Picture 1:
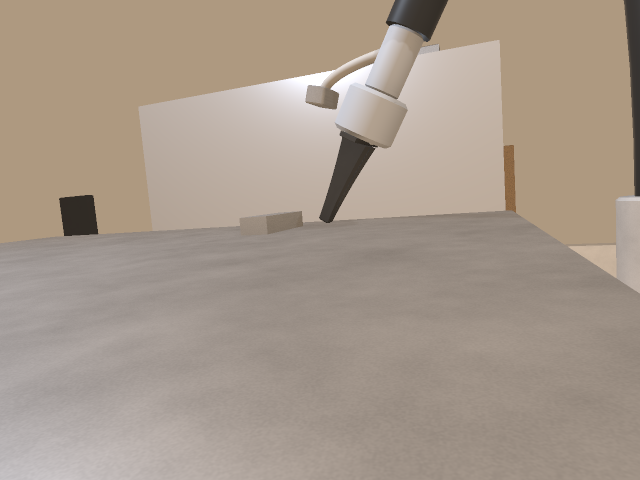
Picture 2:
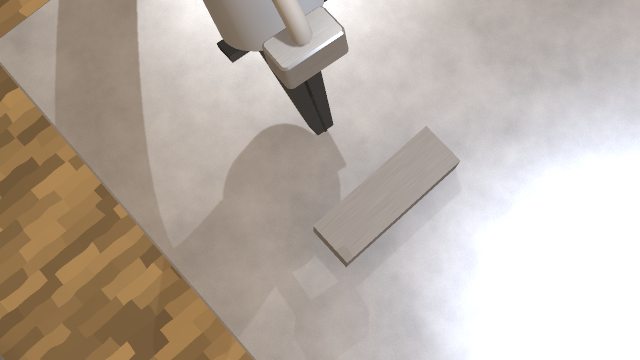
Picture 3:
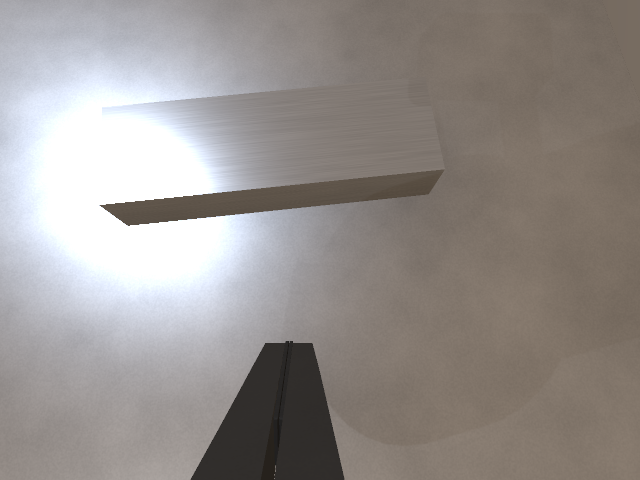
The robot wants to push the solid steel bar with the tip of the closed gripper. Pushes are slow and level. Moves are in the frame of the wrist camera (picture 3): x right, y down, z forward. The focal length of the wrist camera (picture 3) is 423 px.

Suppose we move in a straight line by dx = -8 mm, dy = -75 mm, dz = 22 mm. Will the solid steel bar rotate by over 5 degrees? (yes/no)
no

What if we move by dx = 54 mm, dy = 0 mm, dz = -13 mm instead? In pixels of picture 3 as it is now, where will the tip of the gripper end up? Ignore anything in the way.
(452, 371)
